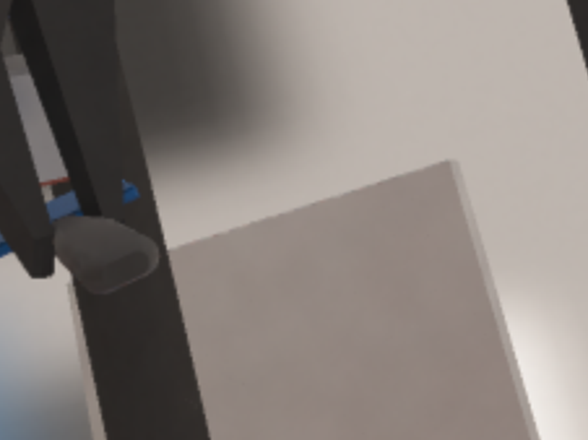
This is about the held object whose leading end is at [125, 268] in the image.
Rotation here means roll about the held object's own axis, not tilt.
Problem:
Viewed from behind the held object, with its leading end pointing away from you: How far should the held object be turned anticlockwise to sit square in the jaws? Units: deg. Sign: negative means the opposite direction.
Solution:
12
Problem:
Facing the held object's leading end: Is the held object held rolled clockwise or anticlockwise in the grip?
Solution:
Anticlockwise
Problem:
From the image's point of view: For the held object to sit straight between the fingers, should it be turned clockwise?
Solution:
Yes
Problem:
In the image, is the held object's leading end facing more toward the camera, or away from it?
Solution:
Toward
